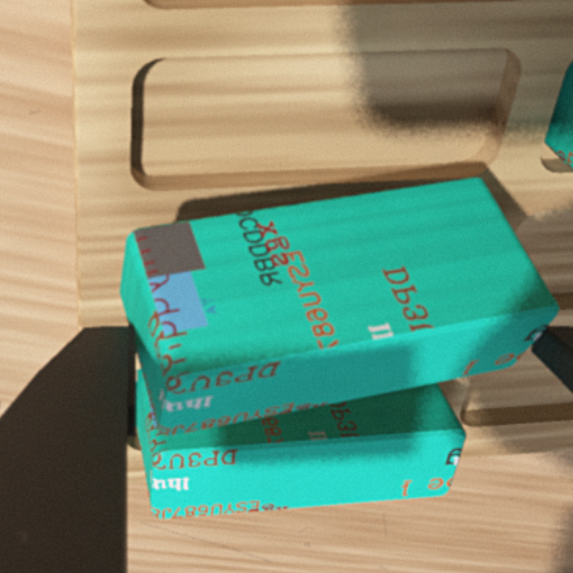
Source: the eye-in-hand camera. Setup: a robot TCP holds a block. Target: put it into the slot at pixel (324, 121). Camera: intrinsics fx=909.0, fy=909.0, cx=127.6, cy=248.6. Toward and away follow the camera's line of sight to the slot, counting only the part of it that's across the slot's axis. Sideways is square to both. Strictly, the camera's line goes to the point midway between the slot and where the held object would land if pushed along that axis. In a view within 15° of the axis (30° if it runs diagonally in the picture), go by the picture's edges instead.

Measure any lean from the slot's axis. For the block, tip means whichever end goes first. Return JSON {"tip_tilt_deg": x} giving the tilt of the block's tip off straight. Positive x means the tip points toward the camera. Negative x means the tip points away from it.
{"tip_tilt_deg": 21}

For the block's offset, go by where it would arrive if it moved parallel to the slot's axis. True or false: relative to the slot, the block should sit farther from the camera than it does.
False

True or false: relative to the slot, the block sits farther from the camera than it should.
True

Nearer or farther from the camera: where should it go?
nearer

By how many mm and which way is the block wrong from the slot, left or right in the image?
12.1 mm left
